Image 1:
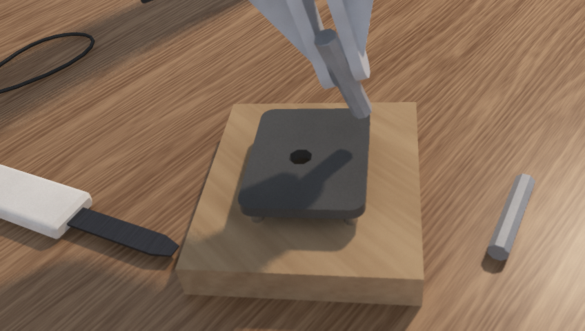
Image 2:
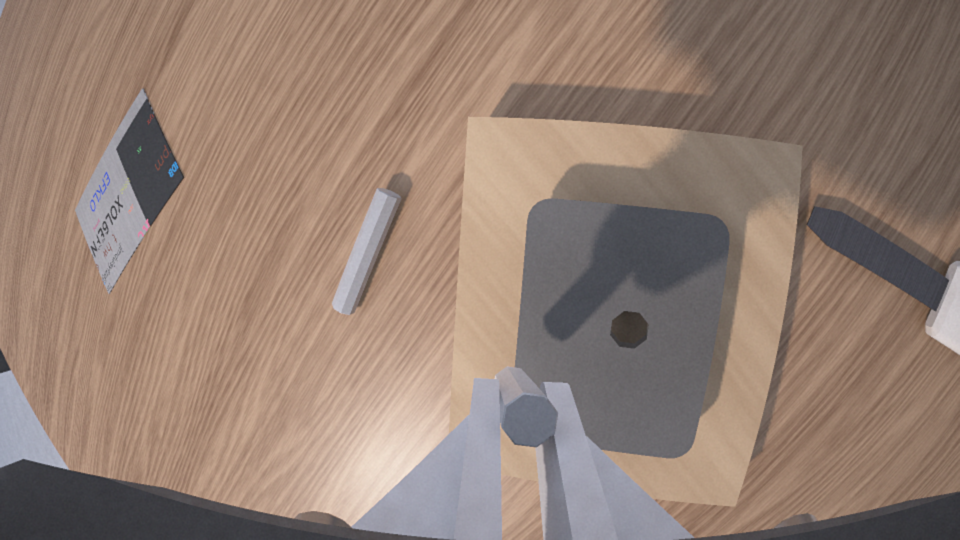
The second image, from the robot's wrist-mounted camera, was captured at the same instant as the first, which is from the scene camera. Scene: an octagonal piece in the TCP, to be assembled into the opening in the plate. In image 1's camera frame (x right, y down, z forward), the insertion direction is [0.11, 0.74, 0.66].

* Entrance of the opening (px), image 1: (300, 156)
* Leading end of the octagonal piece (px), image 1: (362, 110)
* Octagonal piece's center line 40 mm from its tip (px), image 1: (324, 37)
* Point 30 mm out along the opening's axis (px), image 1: (291, 91)
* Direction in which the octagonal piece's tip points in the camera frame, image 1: [0.40, 0.52, 0.76]
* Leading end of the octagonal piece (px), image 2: (511, 384)
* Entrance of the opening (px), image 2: (629, 329)
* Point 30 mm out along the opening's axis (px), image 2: (628, 374)
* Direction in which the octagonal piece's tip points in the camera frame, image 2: [0.00, 0.10, 0.99]
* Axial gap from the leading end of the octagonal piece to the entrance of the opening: 12.6 mm
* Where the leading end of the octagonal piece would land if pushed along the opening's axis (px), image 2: (523, 365)
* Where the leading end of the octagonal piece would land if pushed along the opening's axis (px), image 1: (363, 137)
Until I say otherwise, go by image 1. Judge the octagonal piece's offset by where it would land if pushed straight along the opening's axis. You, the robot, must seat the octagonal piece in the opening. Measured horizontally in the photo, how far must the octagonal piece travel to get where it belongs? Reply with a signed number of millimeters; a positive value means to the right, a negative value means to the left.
-24.8 mm
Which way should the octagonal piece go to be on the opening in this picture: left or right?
left
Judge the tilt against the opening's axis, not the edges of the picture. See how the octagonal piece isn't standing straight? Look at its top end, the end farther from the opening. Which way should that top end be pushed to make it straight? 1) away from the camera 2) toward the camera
1
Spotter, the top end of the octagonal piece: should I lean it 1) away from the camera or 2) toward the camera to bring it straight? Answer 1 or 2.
1
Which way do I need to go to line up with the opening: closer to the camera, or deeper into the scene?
Closer to the camera.
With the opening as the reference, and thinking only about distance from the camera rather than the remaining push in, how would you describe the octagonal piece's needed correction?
Closer to the camera
